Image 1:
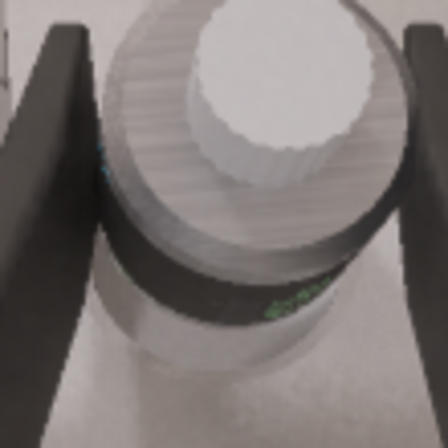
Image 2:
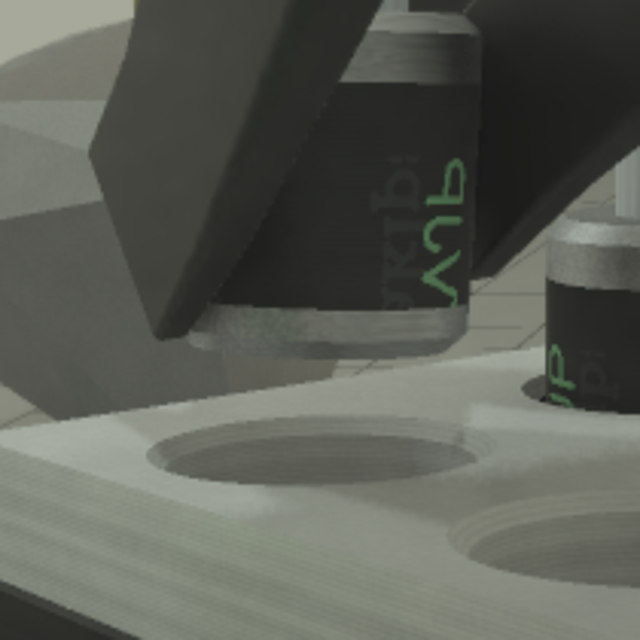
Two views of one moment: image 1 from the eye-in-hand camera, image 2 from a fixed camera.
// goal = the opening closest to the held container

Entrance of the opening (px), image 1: (218, 234)
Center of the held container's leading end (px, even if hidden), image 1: (228, 200)
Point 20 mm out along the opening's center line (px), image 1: (221, 194)
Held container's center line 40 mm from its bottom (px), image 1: (275, 89)
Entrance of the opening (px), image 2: (319, 448)
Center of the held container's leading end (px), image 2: (317, 345)
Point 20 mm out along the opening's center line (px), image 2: (315, 262)
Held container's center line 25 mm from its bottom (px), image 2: (327, 108)
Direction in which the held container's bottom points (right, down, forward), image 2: [-0.02, 0.98, 0.22]
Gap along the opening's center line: 10.9 mm
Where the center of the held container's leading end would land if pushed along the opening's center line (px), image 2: (320, 444)
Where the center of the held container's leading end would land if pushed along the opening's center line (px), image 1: (225, 221)
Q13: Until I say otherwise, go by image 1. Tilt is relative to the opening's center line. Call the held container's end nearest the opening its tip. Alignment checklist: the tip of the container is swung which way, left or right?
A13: left
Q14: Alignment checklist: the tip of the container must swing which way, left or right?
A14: right
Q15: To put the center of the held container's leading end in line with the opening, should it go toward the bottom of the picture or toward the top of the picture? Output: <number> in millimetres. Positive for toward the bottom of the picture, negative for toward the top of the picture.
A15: 1.6
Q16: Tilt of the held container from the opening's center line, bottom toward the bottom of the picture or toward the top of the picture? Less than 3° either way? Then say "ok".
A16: ok
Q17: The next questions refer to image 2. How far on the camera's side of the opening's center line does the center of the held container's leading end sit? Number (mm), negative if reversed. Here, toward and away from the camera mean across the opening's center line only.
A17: -1.9
